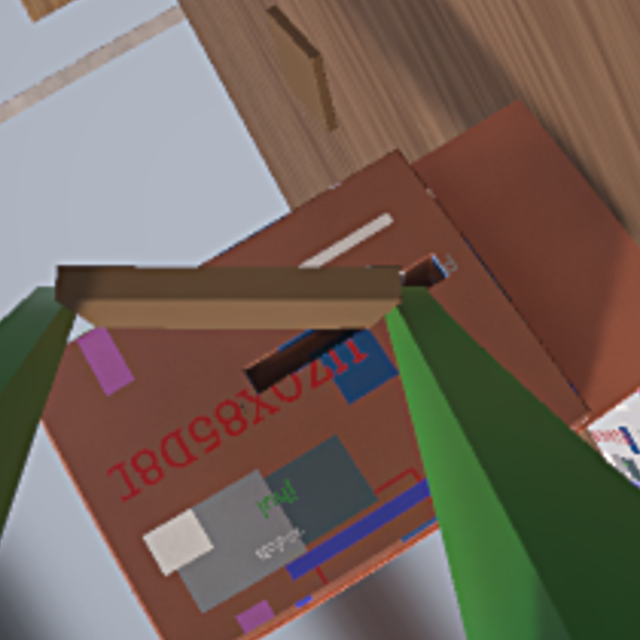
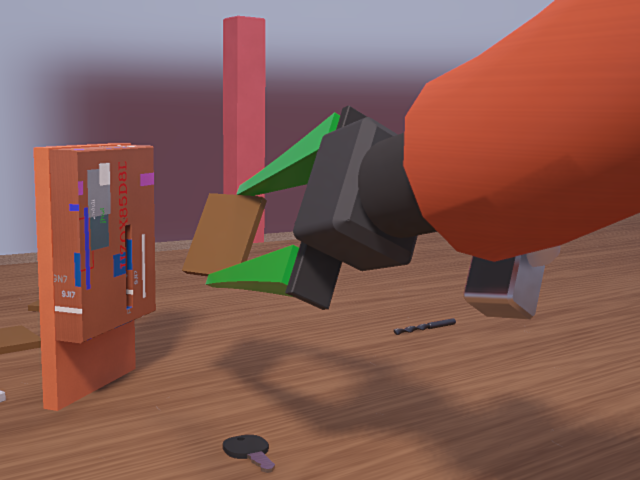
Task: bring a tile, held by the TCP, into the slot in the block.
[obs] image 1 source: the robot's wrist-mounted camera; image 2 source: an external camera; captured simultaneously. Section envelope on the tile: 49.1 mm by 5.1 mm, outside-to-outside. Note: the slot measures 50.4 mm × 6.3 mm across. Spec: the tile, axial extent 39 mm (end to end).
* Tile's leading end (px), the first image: [232, 314]
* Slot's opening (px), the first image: [347, 323]
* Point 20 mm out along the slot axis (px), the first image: [346, 294]
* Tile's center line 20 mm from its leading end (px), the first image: [230, 300]
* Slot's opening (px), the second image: [129, 266]
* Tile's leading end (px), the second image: [198, 233]
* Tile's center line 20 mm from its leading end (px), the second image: [225, 235]
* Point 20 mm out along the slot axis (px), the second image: [158, 269]
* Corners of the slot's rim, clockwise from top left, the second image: [125, 226], [131, 224], [132, 306], [126, 308]
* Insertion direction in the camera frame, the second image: [-0.95, -0.07, 0.31]
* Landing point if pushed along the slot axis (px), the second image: [128, 227]
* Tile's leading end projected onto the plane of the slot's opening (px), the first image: [257, 379]
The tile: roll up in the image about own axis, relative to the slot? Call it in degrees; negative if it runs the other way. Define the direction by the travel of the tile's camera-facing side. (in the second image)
+31
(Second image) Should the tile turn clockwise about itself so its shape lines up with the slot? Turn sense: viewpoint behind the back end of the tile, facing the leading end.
No
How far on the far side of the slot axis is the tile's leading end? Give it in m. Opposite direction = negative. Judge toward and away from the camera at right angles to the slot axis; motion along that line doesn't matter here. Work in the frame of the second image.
-0.005
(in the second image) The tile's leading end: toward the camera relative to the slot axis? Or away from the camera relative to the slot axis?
Toward
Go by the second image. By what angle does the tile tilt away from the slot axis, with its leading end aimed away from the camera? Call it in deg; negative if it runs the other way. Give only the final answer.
+13
